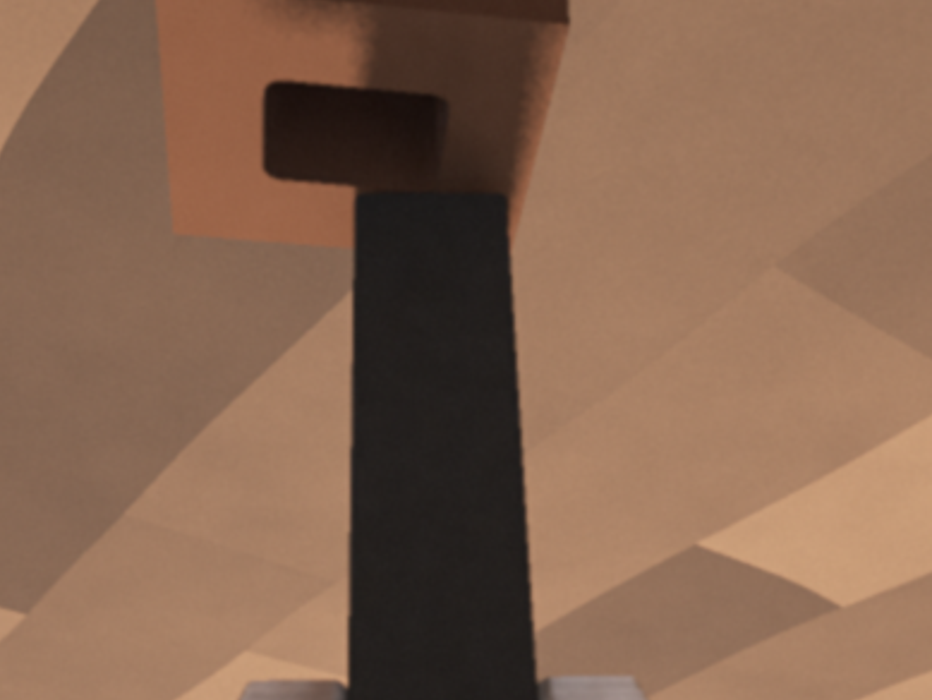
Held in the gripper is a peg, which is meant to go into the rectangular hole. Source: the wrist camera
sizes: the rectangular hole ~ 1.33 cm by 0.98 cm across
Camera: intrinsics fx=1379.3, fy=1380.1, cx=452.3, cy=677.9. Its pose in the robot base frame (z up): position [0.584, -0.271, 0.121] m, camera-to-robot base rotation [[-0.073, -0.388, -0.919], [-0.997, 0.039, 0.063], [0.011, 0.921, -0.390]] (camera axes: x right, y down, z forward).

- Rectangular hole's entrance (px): [353, 138]
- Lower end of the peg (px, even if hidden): [430, 227]
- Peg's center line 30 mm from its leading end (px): [437, 540]
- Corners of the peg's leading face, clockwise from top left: [363, 193], [497, 193], [493, 259], [366, 260]
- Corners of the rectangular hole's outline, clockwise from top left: [263, 77], [452, 96], [435, 193], [262, 178]
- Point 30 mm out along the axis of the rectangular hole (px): [346, 493]
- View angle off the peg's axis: 43°
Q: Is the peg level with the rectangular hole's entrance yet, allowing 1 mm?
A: Yes
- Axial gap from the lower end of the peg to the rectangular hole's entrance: 0.6 mm
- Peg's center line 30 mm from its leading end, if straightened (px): [432, 564]
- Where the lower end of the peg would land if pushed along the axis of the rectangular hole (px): [430, 222]
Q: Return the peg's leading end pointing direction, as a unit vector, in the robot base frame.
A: [-0.10, 0.02, -0.99]
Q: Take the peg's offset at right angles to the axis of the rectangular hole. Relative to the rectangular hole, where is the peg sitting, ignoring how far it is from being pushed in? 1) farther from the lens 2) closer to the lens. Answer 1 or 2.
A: 1
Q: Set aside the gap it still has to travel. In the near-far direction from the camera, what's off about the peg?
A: It's too far from the camera.
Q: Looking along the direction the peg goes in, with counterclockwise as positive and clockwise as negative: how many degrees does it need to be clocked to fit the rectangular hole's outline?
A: -6°
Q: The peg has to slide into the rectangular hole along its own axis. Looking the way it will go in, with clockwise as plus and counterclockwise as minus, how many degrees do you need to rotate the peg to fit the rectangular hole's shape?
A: +6°
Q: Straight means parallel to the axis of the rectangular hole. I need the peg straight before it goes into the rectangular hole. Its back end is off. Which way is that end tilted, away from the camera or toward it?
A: Toward the camera.
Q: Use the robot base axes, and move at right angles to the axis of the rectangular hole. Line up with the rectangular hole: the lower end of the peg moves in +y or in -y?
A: +y
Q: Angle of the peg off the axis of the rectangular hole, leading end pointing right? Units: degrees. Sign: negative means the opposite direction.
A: -1
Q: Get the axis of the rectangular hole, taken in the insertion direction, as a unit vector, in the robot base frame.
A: [0.00, 0.00, -1.00]
